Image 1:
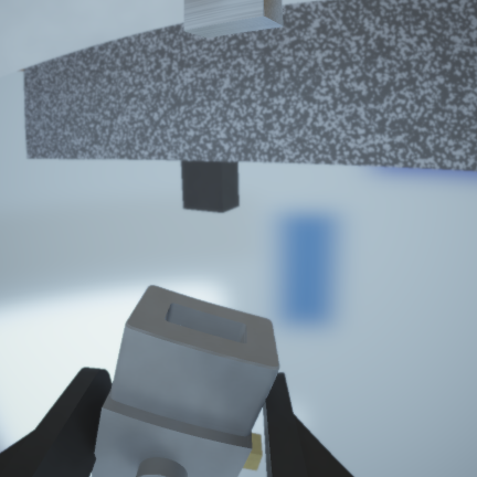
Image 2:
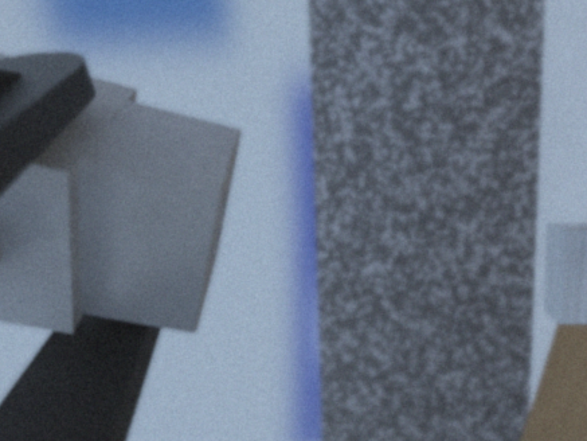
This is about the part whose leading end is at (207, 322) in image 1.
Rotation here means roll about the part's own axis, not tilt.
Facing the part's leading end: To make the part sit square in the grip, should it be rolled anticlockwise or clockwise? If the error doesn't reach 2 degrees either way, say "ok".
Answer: ok
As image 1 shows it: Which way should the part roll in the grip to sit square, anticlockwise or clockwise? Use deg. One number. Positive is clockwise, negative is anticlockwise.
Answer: 0.4
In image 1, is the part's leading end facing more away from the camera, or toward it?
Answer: Toward
